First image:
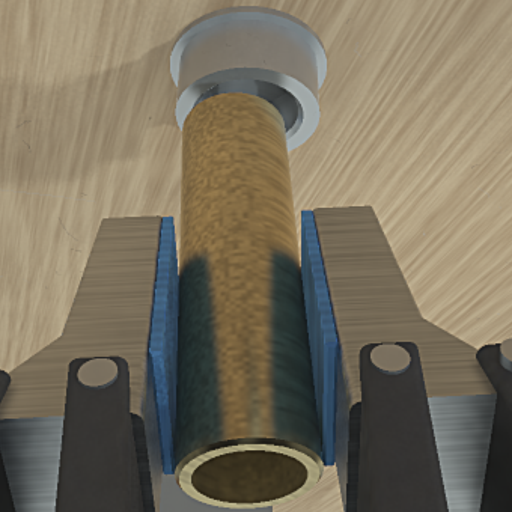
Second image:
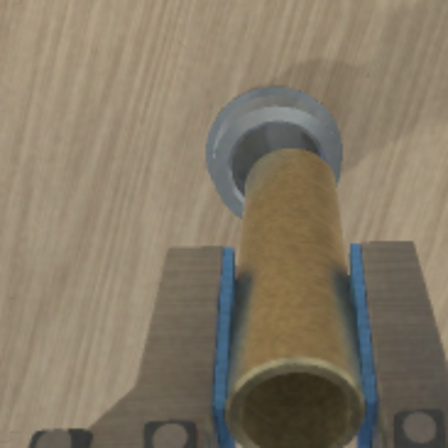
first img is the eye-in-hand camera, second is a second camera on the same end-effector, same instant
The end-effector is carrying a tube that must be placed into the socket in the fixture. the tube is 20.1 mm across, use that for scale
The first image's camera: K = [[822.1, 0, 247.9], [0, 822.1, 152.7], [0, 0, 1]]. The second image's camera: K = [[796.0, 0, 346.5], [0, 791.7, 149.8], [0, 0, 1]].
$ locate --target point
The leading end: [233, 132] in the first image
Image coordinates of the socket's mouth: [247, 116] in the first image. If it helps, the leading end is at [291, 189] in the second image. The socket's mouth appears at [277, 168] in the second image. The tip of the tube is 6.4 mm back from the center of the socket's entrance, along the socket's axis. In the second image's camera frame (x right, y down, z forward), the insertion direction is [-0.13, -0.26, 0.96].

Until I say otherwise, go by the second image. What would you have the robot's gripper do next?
Swing the tube's rear end 5° to the right and 9° toward the viewer, pivoting on its leading end. Move the tube 2.1 mm to the left and 3.3 mm toward the viewer. Then guide it straight in.
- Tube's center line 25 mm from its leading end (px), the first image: [238, 229]
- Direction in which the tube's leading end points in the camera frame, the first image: [-0.04, -0.69, 0.72]
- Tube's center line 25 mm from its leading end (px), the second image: [292, 249]
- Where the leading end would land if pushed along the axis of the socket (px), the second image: [289, 180]
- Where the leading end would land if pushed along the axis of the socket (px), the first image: [234, 107]
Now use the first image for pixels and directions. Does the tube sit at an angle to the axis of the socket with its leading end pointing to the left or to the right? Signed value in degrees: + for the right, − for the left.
-3
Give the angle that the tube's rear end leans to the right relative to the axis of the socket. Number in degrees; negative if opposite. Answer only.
3
